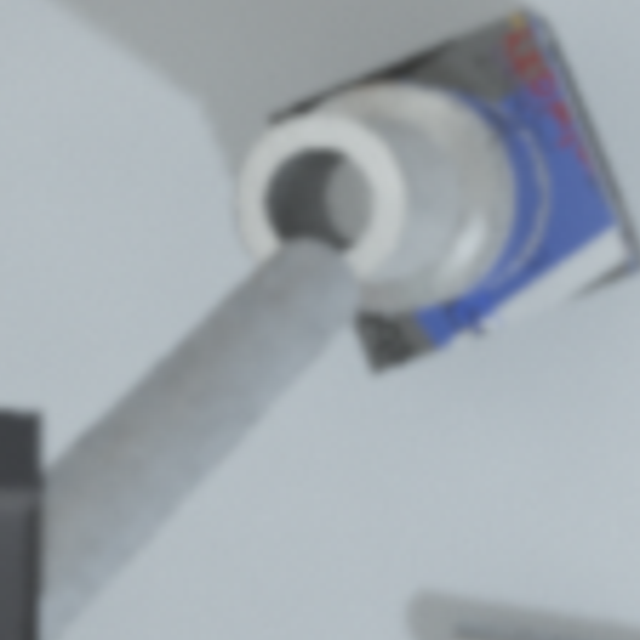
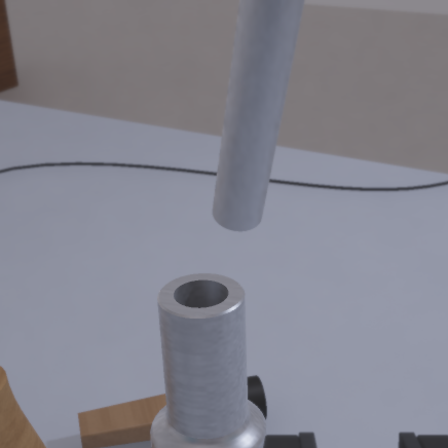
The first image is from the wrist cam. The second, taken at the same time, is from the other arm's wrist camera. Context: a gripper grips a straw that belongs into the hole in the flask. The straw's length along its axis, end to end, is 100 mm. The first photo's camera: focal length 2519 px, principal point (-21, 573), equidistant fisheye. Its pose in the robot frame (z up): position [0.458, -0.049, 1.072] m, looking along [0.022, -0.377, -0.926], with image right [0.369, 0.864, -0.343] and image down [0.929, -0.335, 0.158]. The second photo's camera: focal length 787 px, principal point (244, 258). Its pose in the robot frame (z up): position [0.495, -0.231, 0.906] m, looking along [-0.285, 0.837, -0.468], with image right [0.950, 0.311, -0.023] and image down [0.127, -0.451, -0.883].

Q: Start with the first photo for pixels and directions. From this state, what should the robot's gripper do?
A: Swing the straw's back end 9° right and 19° toward the top of the picture, pivoting on its tip. Move the straw 3.5 mm left and 7.6 mm toward the top of the picture. Then push it straight in.
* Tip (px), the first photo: (310, 287)
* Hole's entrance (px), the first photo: (319, 202)
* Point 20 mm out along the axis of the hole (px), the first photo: (273, 205)
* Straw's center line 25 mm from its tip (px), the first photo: (205, 394)
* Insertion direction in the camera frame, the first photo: [0.34, -0.16, 0.93]
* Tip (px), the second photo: (237, 213)
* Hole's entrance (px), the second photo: (201, 293)
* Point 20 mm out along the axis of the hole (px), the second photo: (196, 205)
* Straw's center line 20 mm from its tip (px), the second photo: (250, 131)
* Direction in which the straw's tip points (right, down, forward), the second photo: [-0.12, 0.67, 0.73]
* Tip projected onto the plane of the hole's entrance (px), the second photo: (239, 298)
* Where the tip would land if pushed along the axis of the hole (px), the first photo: (352, 278)

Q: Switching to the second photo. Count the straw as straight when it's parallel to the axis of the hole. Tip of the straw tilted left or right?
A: Left

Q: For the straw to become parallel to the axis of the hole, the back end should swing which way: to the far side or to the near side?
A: Far side

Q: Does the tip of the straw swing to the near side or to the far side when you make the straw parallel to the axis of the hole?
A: Near side

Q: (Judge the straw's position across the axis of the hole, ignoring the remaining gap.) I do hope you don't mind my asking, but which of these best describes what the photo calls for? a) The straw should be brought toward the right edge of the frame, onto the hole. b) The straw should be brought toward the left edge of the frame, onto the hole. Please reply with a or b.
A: b

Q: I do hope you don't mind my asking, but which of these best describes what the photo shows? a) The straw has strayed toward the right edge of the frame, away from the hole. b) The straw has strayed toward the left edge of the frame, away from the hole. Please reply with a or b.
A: a
